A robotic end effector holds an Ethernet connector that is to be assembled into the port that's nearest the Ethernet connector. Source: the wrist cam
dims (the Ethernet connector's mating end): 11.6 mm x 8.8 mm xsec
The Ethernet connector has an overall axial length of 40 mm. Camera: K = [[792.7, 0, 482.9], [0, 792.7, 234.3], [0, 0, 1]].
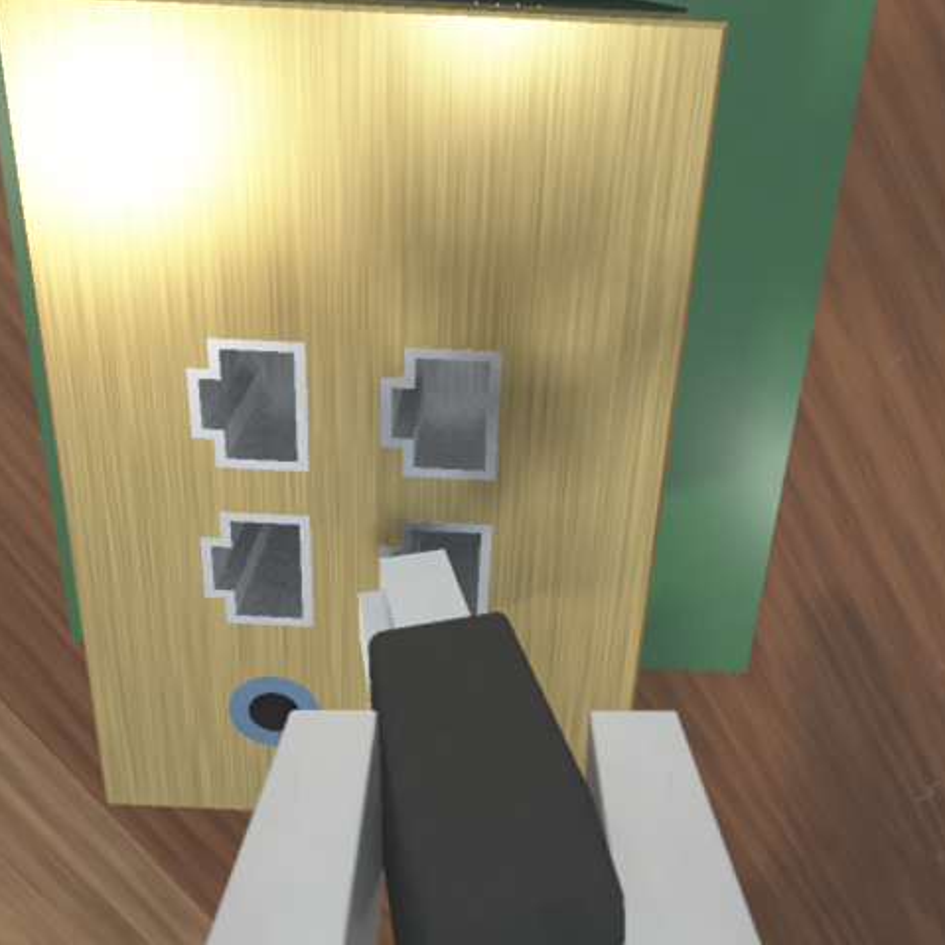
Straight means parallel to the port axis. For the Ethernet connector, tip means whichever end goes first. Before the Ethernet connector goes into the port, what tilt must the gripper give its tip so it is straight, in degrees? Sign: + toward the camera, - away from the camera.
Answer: +14.1°
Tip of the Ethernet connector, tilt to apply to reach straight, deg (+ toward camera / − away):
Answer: 14.1°
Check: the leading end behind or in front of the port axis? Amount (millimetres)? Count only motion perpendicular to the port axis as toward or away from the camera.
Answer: 1 mm behind
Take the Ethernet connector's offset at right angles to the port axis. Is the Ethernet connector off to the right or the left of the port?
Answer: It's off to the left.
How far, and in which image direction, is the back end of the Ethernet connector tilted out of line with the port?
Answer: 13.3° to the right
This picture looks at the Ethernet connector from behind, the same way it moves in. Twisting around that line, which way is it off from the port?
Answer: Counterclockwise.
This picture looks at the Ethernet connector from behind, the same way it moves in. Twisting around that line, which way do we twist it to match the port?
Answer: Clockwise.
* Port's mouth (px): (444, 579)
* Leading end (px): (413, 607)
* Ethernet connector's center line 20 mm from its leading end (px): (453, 749)
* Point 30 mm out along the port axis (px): (418, 889)
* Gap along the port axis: 4 mm
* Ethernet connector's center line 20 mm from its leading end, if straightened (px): (388, 802)
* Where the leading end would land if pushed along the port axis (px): (417, 580)
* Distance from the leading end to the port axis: 3 mm
